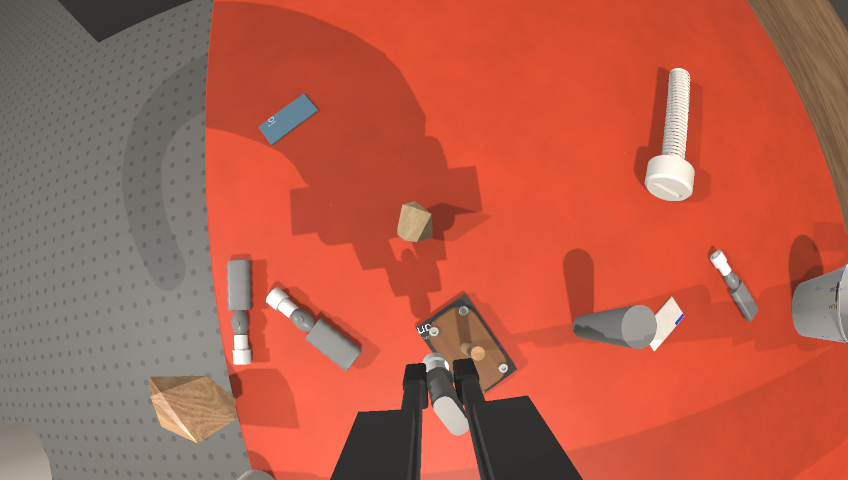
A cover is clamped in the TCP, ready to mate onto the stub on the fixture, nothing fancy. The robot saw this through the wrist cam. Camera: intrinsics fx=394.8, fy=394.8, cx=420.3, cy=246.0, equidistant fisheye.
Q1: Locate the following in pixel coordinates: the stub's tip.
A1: (477, 353)
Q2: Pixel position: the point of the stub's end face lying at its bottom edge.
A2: (477, 360)
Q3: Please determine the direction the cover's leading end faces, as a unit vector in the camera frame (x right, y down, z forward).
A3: [-0.05, 0.03, 1.00]
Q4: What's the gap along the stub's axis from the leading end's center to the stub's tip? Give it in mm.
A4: Hard to tell when looking along the axis: roughly 0 to 12 mm. A look from the side would settle it.
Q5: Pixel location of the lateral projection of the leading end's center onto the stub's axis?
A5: (478, 353)
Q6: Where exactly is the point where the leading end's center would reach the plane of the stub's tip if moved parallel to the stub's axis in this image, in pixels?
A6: (434, 363)
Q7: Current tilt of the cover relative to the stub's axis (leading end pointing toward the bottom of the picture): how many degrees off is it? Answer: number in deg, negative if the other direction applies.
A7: -9
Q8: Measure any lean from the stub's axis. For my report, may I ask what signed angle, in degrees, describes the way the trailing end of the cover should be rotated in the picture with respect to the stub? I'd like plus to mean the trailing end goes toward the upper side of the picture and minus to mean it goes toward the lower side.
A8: +9°
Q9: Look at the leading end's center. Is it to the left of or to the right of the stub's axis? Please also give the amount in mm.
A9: Left, 22.2 mm
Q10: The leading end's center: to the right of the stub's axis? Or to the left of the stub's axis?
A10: Left
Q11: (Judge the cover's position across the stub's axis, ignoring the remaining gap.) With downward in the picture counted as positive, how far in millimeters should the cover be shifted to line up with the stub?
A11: -4.8 mm
